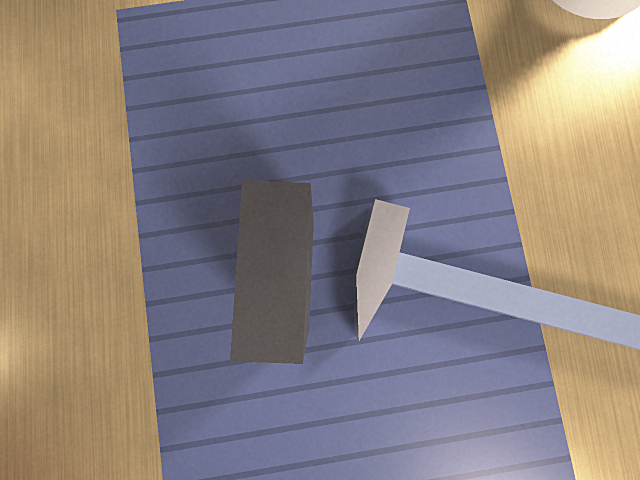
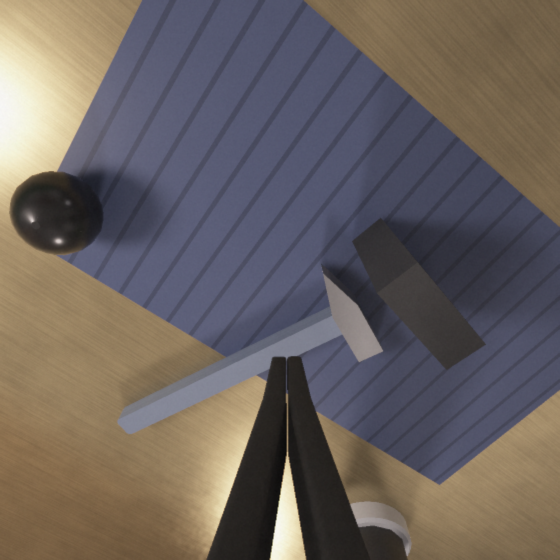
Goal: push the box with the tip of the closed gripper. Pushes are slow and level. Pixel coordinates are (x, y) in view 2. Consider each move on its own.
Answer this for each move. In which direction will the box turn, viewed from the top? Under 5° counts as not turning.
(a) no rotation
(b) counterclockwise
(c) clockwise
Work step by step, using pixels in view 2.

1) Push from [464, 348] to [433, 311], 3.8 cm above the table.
Center of mass: [410, 286]
The line of the push goes through the center of mass.
That leaves almost no lever to turn it.
Answer: a

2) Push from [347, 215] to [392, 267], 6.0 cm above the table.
Center of mass: [410, 286]
The line of the push goes through the center of mass.
That leaves almost no lever to turn it.
Answer: a
